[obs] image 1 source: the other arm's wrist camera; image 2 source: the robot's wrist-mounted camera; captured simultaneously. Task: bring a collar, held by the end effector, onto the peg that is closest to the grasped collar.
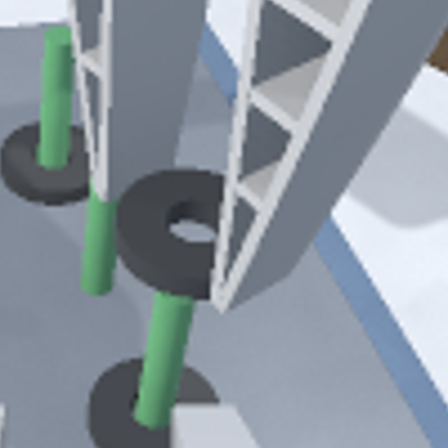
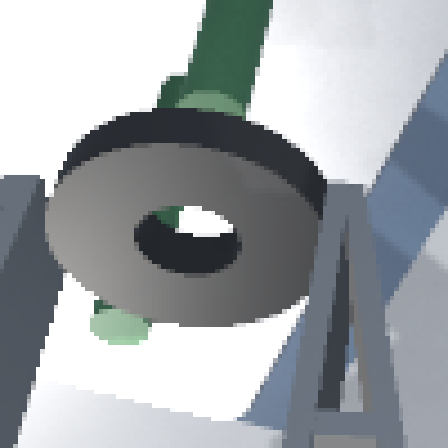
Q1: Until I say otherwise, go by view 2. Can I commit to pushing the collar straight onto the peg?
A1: Yes. It's lined up and straight, so push it straight on.
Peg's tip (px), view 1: (177, 287)
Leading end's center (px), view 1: (191, 242)
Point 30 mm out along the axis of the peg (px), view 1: (203, 141)
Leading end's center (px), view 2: (198, 201)
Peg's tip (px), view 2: (210, 116)
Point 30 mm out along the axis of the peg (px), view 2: (138, 394)
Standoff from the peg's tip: 10.7 mm
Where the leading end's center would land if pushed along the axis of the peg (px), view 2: (220, 114)
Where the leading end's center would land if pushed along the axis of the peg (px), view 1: (182, 290)
